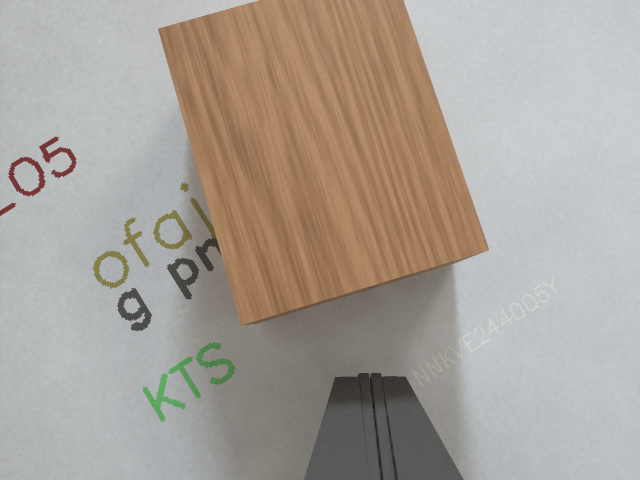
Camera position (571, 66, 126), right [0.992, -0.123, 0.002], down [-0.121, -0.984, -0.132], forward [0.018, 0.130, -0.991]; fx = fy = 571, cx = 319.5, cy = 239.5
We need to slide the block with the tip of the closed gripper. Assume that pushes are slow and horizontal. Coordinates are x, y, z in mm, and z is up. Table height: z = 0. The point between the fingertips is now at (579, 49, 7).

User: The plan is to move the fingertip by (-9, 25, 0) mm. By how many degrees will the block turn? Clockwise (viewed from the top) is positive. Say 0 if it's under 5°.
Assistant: 11
